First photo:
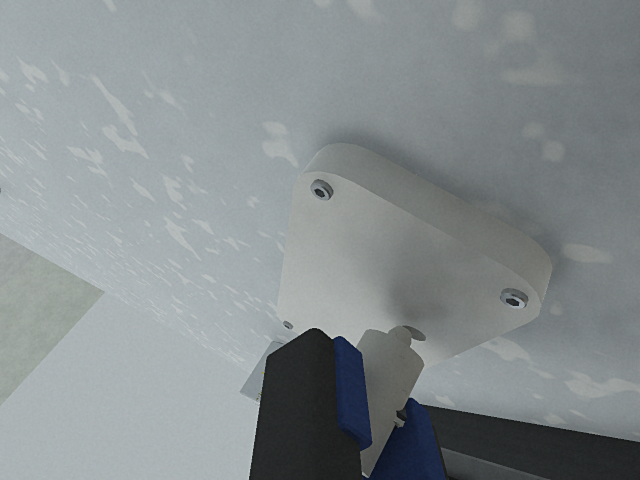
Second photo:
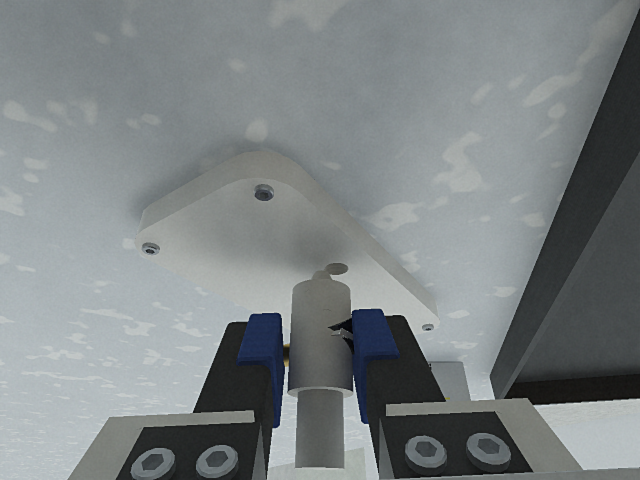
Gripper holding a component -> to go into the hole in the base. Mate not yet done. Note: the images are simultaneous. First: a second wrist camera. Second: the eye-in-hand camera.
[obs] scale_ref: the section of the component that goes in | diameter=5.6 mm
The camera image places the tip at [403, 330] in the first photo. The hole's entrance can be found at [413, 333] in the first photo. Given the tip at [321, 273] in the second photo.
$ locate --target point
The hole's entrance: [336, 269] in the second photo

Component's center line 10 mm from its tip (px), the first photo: [382, 368]
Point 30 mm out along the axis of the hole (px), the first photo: [354, 459]
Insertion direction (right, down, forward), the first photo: [0.50, -0.74, 0.45]
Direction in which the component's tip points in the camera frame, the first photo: [0.54, -0.73, 0.43]
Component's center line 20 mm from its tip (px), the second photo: [320, 350]
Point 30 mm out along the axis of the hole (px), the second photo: [341, 387]
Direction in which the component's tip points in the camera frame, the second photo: [0.01, -0.85, 0.53]
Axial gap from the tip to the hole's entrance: 1.8 mm
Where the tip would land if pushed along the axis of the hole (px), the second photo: [321, 267]
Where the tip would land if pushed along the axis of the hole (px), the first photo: [406, 323]

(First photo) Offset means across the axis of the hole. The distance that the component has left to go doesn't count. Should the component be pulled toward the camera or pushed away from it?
pushed

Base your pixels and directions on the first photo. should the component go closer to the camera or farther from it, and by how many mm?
farther from the camera, 3.4 mm

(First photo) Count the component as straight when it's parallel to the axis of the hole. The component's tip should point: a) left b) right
a

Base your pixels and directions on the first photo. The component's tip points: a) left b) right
b

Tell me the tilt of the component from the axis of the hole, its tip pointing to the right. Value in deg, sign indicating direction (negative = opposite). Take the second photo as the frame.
1.6

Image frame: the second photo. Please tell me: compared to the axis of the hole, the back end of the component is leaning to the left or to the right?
Left
